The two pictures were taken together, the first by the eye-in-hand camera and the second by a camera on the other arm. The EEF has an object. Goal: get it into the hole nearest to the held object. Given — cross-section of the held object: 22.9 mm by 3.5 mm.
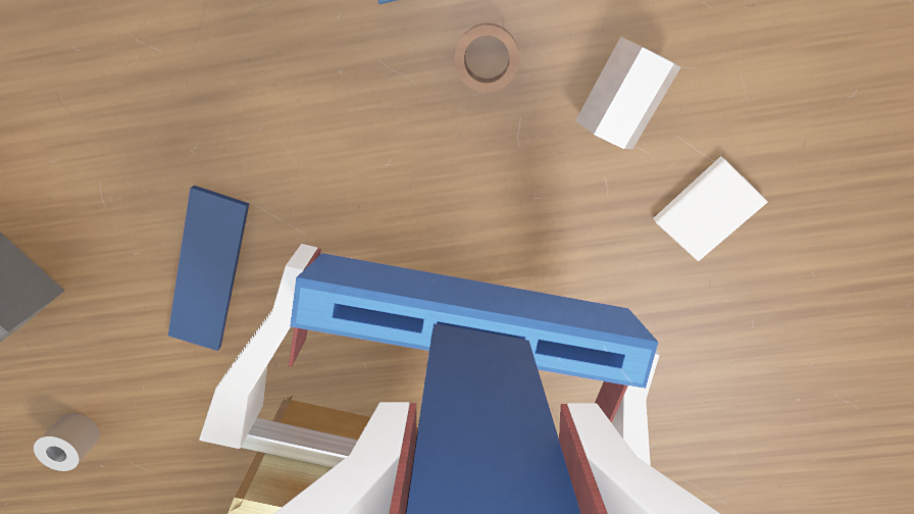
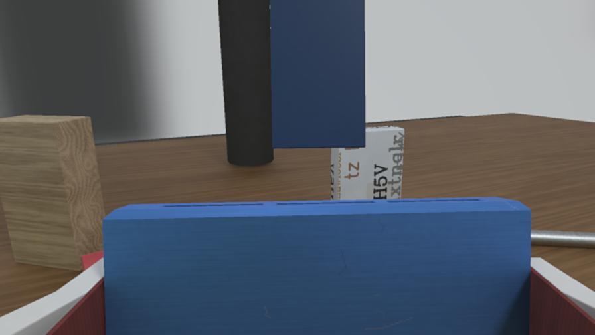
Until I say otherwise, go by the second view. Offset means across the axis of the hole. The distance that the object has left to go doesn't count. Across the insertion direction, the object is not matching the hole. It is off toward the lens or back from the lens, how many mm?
Back from the lens, 4.0 mm.
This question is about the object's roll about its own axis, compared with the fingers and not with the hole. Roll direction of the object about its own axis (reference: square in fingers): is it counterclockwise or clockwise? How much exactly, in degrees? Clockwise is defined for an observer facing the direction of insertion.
Clockwise, 10°
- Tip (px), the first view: [480, 338]
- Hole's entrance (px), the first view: [480, 336]
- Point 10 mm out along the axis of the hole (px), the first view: [481, 350]
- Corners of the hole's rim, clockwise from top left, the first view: [437, 321], [525, 337], [522, 351], [434, 335]
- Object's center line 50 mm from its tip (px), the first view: [488, 449]
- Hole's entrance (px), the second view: [325, 202]
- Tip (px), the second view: [318, 148]
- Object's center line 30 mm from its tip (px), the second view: [317, 25]
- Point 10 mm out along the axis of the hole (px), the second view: [325, 160]
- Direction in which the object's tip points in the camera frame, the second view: [0.01, 1.00, 0.04]
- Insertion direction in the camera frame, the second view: [0.01, 1.00, 0.04]
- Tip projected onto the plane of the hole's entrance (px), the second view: [319, 200]
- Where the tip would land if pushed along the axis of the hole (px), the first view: [478, 320]
